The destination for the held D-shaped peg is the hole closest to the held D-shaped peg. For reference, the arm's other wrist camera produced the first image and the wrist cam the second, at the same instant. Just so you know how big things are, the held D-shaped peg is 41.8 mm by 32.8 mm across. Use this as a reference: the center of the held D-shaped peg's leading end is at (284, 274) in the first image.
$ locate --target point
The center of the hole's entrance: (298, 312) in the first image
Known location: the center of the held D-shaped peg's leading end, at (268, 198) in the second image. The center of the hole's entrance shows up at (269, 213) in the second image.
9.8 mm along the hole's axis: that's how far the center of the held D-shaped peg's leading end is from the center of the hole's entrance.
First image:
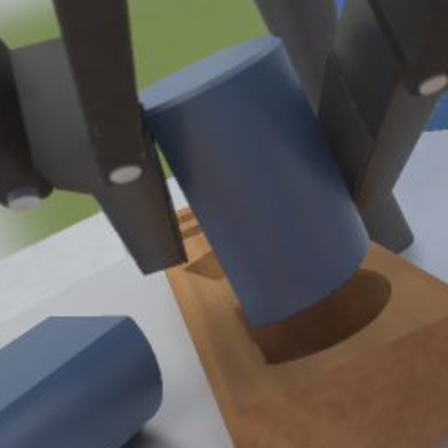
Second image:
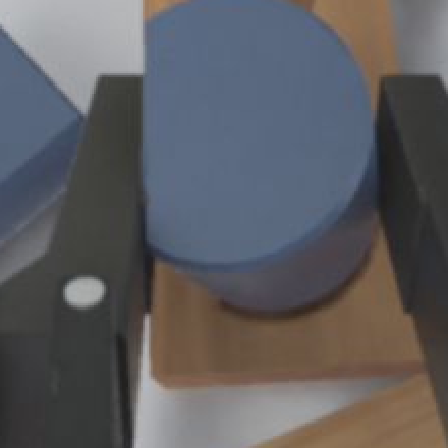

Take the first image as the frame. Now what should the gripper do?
Tilt the held D-shaped peg's tail end 5.9 deg to the right and 4.7 deg away from the viewer, pivoting on its leading end. Turn it 2.6 deg anticlockwise, as seen from its tail end. Then guide it straight in.
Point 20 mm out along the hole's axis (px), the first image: (270, 233)
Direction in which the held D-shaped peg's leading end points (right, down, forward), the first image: [0.42, 0.86, 0.29]
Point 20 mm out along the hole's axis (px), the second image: (267, 182)
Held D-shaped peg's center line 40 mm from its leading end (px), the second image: (233, 140)
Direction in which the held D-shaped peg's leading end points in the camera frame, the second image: [0.19, 0.34, 0.92]
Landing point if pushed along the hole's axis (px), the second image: (269, 212)
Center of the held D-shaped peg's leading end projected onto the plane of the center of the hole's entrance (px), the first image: (298, 312)

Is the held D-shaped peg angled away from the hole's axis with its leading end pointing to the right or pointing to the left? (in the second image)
Right

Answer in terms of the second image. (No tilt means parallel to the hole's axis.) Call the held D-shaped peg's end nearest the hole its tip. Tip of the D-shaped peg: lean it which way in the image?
Left
